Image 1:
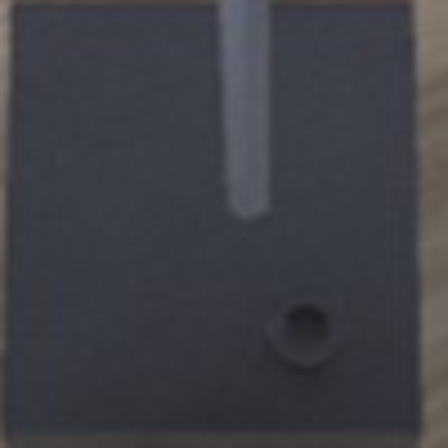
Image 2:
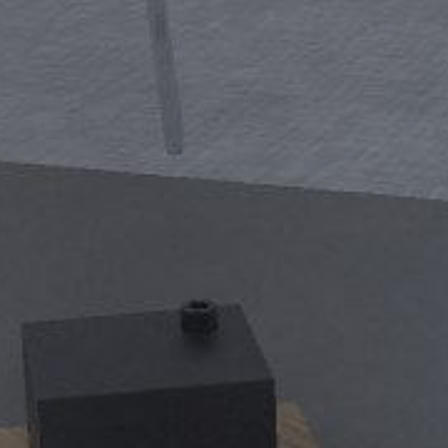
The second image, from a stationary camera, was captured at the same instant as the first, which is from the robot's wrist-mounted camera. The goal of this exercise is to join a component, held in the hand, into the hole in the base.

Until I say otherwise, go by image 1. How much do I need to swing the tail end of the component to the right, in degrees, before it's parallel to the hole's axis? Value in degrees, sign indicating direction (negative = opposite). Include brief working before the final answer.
Lower end at [248, 199]
30 mm back along its center line: [246, 85]
If it were straight, that would be at [249, 112]
The difference has a component of 2.9 px to the left
At about 11.5 px/mm, that's 2.9 / 11.5 = 0.3 mm
Its tail end leans asin(0.3 / 30) = 1° that way, so its lower end points to the right
=> 1

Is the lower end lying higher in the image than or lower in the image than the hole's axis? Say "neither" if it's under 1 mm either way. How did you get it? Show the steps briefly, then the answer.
Lower end at [248, 199], hole at [306, 325]
Gap along the axis ≈ 39.5 mm
Pushed straight in, it lands at [247, 287]
Its miss has a component of 38.3 px toward the top of the picture
Scale that way ≈ 8.72 px/mm
Offset = 38.3 / 8.72 = 4.4 mm
=> Higher

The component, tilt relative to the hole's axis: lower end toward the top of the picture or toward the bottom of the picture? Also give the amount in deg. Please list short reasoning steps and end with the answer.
Lower end at [248, 199]
30 mm back along its center line: [246, 85]
If it were straight, that would be at [249, 112]
The difference has a component of 27.9 px toward the top of the picture
At about 11.01 px/mm, that's 27.9 / 11.01 = 2.5 mm
Its tail end leans asin(2.5 / 30) = 5° that way, so its lower end points toward the bottom of the picture
=> Down, 5°
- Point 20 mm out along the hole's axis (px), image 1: [311, 286]
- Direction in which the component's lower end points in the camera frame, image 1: [0.01, 0.35, 0.94]
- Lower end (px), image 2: [176, 152]
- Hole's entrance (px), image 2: [198, 305]
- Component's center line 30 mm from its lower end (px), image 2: [159, 23]
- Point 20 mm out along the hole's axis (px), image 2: [195, 223]
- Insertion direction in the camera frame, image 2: [0.06, 0.95, 0.31]
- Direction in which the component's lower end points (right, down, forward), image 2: [0.14, 0.94, 0.32]
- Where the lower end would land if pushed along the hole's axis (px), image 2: [183, 317]
